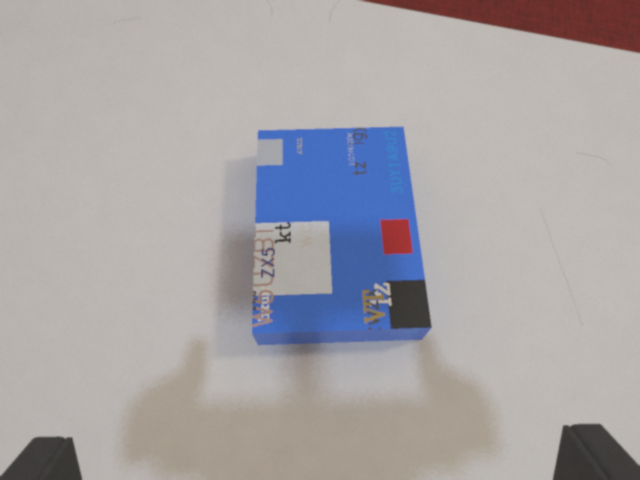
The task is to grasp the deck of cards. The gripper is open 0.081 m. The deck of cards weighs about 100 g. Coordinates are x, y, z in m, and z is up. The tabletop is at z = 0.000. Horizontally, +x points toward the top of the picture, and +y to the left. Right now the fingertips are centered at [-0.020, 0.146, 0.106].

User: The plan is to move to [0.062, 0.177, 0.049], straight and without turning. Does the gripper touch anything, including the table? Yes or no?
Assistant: No
